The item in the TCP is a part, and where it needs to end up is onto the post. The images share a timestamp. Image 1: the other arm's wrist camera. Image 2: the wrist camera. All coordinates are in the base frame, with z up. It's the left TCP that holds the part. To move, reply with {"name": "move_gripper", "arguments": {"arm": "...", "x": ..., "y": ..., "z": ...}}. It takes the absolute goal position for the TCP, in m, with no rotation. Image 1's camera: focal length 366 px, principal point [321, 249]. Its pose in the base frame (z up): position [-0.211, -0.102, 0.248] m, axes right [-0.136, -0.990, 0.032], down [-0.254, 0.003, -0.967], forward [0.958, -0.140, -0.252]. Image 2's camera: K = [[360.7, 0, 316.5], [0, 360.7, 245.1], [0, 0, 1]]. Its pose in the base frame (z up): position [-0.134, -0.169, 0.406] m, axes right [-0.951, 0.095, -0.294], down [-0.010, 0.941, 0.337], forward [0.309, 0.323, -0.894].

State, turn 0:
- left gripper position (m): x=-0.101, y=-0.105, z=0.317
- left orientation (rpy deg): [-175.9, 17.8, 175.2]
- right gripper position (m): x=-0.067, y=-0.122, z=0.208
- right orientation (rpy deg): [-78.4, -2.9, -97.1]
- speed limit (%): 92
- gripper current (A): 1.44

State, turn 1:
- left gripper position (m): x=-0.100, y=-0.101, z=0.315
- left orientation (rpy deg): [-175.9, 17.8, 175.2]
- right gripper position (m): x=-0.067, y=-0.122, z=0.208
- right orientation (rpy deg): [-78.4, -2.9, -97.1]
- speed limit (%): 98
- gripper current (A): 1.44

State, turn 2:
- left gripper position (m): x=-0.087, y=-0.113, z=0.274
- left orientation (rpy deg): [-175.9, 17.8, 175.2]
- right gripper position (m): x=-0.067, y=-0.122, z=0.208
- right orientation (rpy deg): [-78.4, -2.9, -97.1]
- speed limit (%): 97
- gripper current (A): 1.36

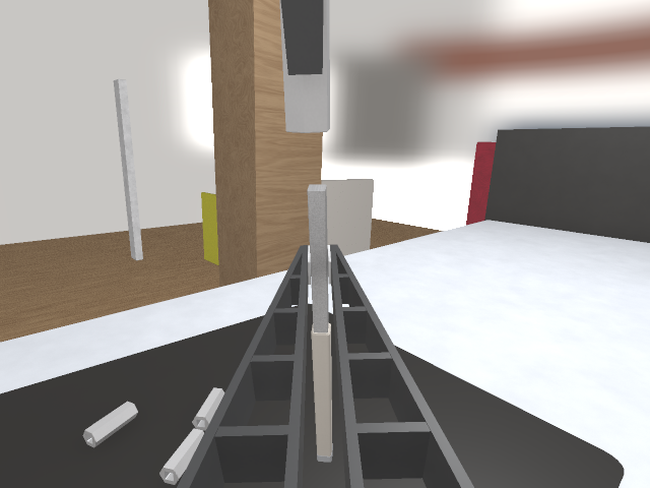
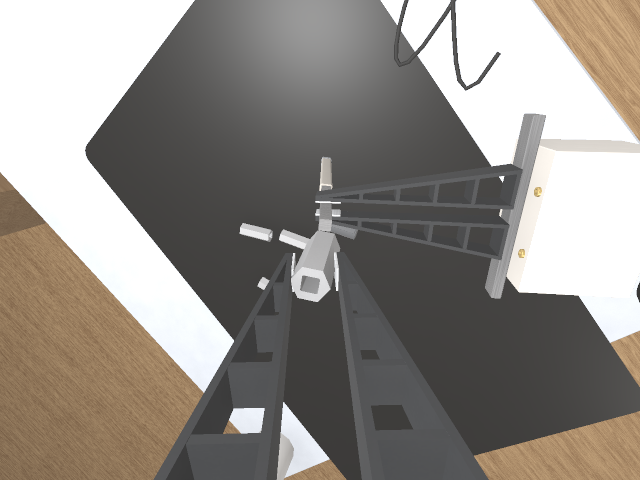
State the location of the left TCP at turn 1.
x=-0.100, y=-0.101, z=0.315
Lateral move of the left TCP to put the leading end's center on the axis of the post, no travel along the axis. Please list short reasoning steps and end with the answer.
Now at x=-0.087, y=-0.113, z=0.274
Move by x=-0.001, y=-0.002, z=0.000
x: -0.087 - 0.001 = -0.088
y: -0.113 - 0.002 = -0.115
z: 0.274 + 0.000 = 0.274
=> {"name": "move_gripper", "arguments": {"arm": "left", "x": -0.088, "y": -0.115, "z": 0.274}}
